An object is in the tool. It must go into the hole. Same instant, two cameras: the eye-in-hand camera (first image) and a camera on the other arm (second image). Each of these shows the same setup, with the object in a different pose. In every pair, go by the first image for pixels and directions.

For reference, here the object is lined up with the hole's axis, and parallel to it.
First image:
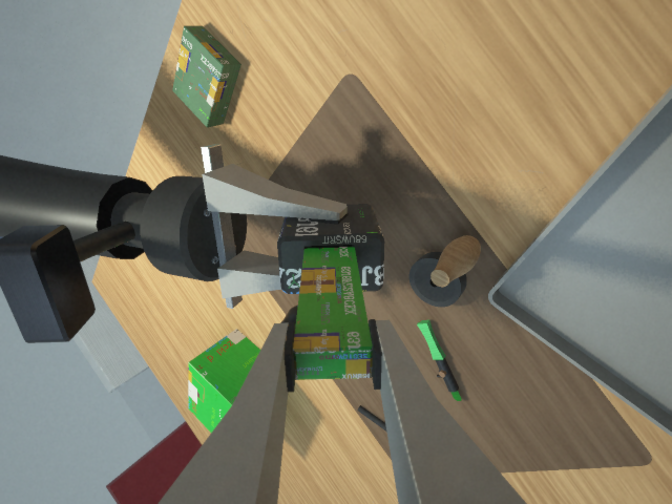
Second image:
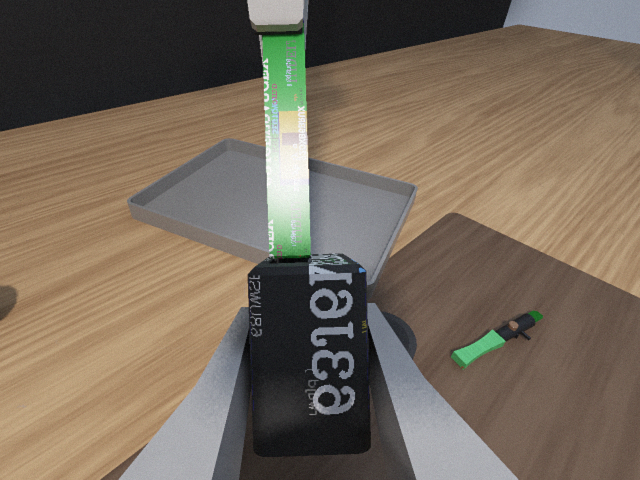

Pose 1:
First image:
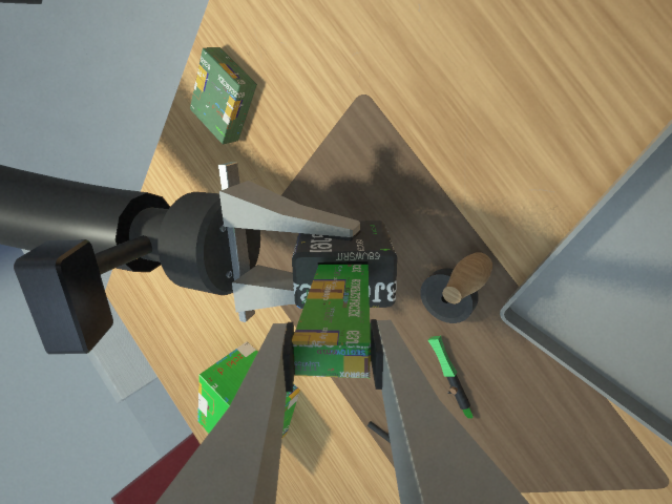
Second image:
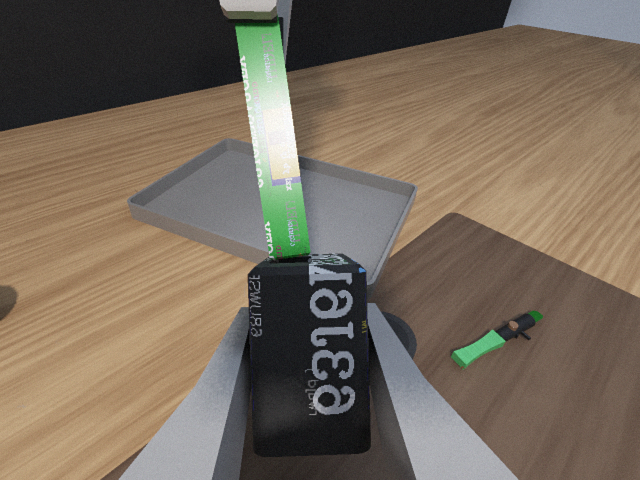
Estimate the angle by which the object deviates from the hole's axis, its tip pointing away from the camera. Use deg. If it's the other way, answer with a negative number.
6.3
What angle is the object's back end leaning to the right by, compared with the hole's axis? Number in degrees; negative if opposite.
-3.9
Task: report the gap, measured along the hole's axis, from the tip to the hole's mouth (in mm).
3 mm

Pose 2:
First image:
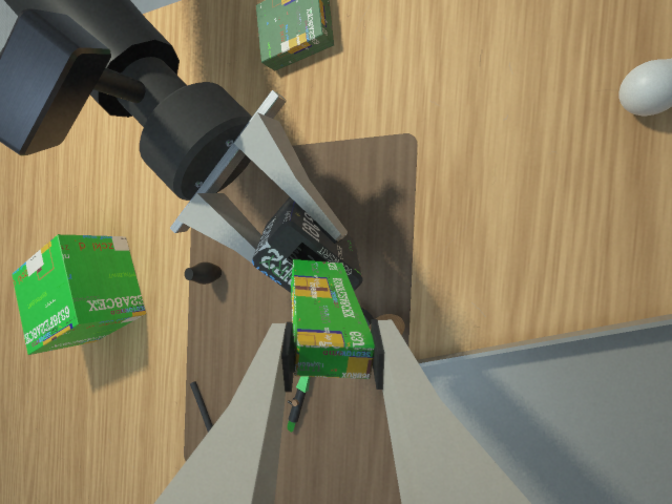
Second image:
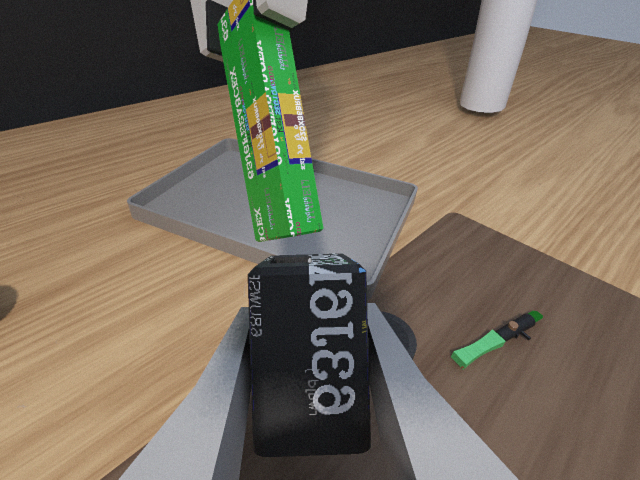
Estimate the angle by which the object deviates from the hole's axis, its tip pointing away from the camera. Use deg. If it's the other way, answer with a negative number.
6.6
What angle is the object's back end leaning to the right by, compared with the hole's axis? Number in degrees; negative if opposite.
5.0
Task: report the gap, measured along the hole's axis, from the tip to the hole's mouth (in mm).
8 mm

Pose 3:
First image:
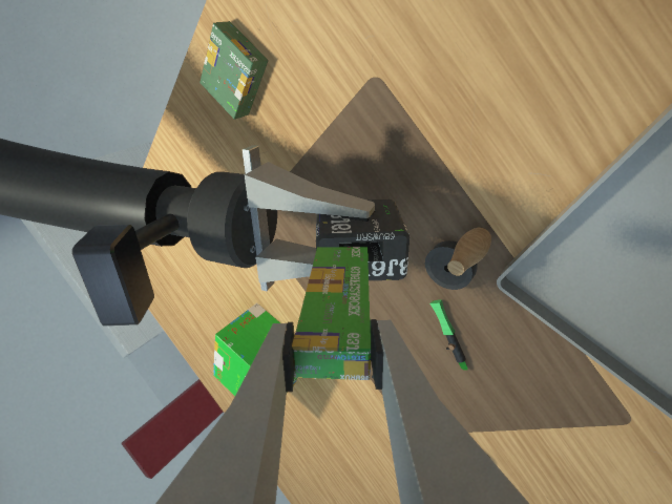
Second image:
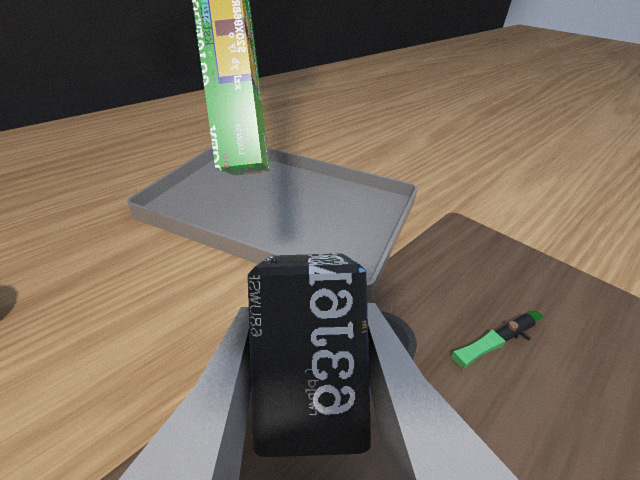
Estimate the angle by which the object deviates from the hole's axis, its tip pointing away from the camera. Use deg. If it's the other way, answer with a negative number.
5.3
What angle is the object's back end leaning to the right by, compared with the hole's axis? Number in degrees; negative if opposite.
-4.5
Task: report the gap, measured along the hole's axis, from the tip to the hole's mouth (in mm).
30 mm

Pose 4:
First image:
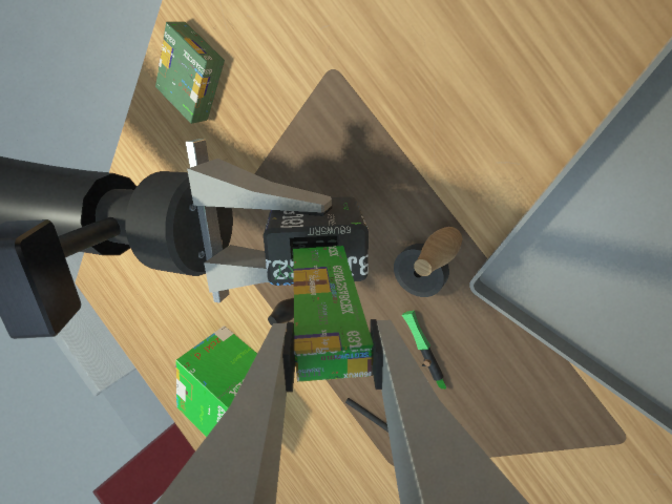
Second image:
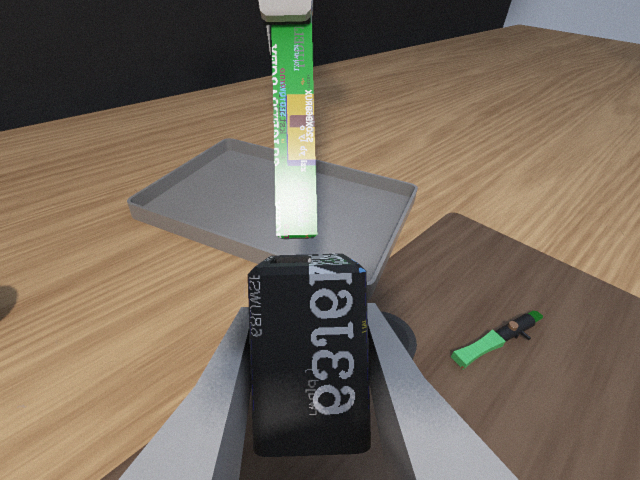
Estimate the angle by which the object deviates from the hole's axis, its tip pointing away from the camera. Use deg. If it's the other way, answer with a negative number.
-0.2
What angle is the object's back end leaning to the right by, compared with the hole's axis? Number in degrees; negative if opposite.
2.3
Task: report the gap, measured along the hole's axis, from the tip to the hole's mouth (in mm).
8 mm
